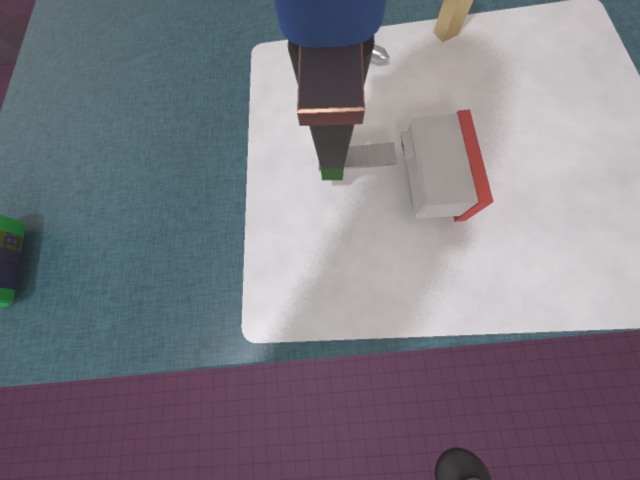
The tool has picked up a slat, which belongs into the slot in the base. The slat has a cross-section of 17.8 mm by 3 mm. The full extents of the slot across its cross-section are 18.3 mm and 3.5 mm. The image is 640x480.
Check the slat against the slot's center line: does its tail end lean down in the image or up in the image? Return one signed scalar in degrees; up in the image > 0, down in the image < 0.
0
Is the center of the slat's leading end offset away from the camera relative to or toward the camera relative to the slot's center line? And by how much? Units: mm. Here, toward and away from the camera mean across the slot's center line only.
Unclear from this view: probably between 8.0 mm toward and 4.0 mm away. A closer look or another angle would help.
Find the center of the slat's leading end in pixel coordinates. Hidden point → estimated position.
(395, 153)
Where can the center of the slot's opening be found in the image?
(402, 145)
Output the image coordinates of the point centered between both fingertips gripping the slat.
(332, 162)
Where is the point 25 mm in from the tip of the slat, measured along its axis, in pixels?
(362, 156)
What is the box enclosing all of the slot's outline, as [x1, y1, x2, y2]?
[400, 134, 404, 157]
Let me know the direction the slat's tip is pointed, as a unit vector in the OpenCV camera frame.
[0.99, -0.07, -0.08]
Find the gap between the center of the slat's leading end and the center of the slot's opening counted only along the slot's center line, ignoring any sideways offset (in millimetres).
7.2
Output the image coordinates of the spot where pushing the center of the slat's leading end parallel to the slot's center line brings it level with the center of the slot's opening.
(404, 152)
